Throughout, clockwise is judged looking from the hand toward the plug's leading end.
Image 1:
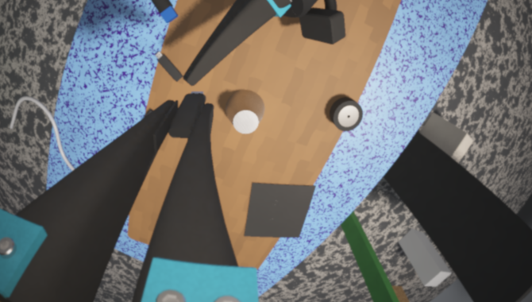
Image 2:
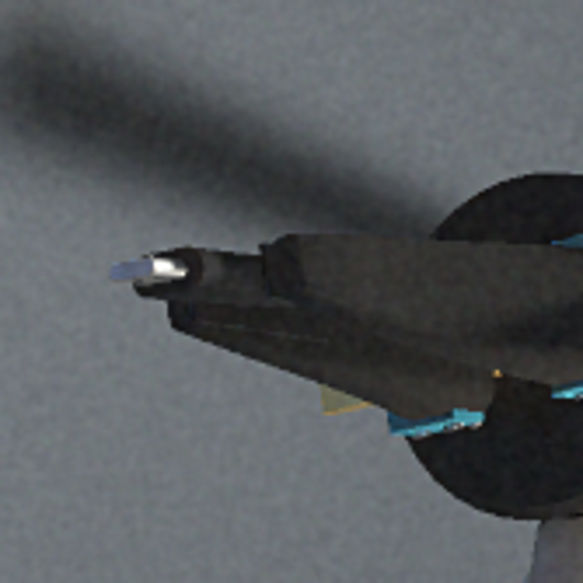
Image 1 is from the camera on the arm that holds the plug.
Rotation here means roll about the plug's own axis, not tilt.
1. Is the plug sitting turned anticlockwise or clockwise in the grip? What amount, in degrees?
6° anticlockwise
